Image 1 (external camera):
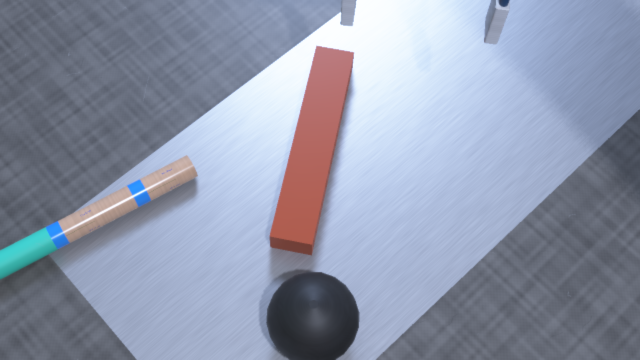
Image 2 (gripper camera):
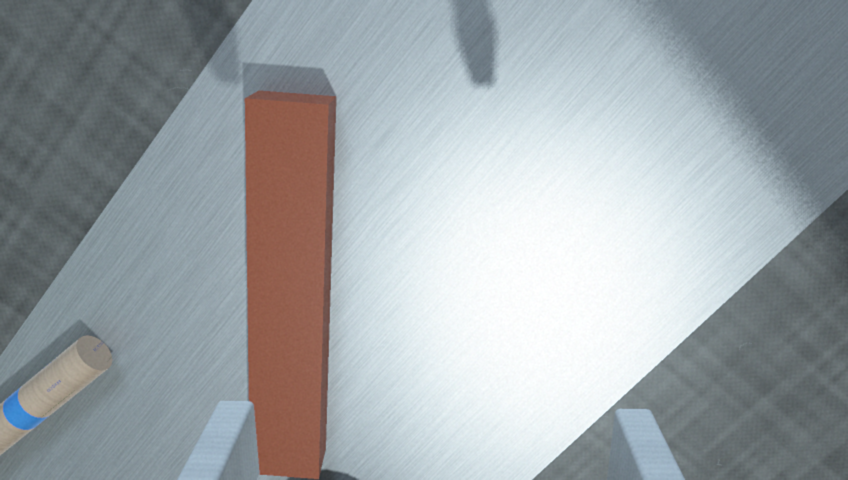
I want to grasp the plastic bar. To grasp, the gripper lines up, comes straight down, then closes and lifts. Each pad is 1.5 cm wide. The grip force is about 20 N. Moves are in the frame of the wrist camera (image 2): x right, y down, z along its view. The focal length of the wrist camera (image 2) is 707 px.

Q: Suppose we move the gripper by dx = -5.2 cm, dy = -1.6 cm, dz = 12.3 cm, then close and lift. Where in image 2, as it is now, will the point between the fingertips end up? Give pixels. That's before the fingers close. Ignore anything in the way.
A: (290, 305)

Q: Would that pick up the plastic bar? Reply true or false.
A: true
